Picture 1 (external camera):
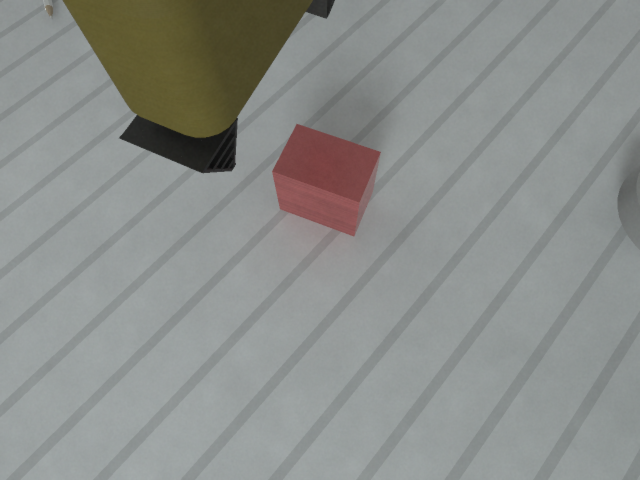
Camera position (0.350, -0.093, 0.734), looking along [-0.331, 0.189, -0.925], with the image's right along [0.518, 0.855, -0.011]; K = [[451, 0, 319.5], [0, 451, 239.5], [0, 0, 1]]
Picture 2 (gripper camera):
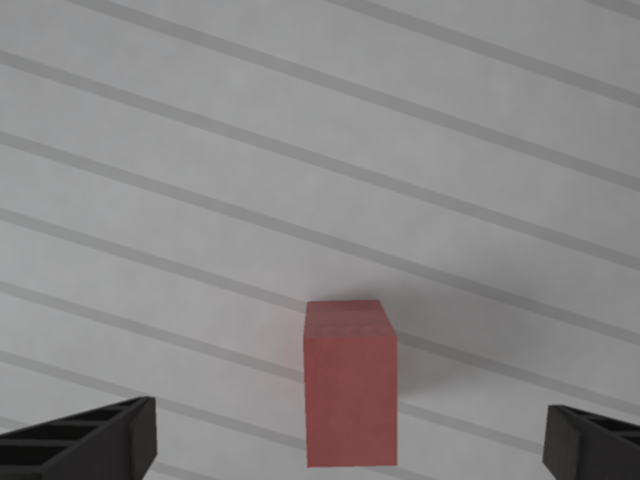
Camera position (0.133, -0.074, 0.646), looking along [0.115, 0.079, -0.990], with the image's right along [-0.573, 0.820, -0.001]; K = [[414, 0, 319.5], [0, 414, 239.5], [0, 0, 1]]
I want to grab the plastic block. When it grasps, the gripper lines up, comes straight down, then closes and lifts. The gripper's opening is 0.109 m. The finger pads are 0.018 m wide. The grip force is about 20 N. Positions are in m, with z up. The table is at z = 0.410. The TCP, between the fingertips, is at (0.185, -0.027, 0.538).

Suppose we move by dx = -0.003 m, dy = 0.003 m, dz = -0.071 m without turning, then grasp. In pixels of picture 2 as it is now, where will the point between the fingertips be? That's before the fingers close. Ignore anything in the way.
(348, 333)

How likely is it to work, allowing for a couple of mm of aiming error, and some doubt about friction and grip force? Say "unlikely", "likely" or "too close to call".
too close to call

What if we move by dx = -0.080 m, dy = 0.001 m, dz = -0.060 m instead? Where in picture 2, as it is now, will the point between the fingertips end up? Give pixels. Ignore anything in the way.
(456, 192)

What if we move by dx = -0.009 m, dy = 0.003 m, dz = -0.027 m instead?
(369, 367)

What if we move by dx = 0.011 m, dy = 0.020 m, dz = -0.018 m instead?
(377, 454)

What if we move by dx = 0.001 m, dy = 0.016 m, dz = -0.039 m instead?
(376, 391)
